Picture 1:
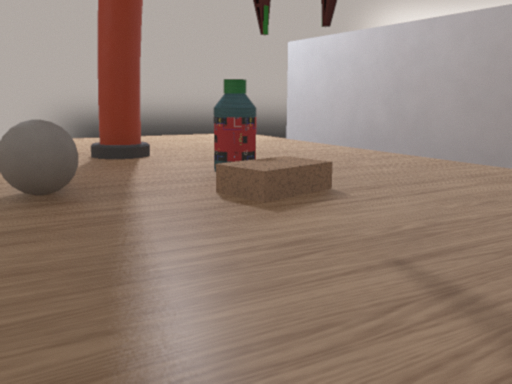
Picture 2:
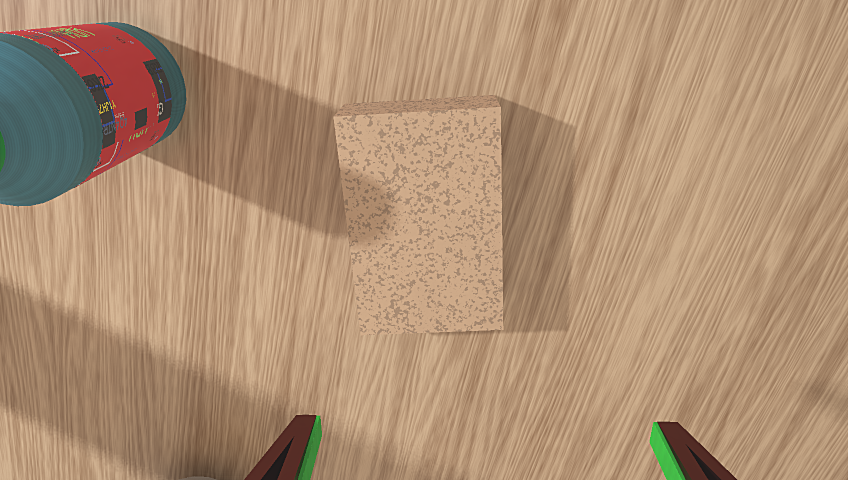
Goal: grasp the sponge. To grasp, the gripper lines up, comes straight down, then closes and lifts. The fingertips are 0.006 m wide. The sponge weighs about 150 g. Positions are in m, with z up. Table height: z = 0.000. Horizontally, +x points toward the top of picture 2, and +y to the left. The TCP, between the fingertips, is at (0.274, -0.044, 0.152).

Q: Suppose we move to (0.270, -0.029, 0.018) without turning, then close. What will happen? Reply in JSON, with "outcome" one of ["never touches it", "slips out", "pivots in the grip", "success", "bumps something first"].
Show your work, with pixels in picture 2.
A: Open fingertips: (344, 221) and (511, 222)
Their height above the table: 0.018 m
Way in: clear.
The fingers overlap it by 0.010 m from their tips.
Width at the pads: 0.064 m
Once gripped, the pads press on it head-on.
Weight: about 150 g
Center of mass: (425, 219), 0.001 m horizontally from the middle of where it's gripped
The pads can hold that.
Answer: {"outcome": "success"}

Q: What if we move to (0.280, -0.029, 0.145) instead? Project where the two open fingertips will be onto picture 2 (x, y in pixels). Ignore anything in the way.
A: (260, 382) and (578, 387)

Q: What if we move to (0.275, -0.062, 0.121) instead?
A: (407, 346) and (680, 351)

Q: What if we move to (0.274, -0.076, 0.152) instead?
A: (465, 428) and (799, 434)

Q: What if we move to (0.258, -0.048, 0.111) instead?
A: (363, 376) and (610, 380)

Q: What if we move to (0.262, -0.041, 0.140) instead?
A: (319, 429) and (612, 435)
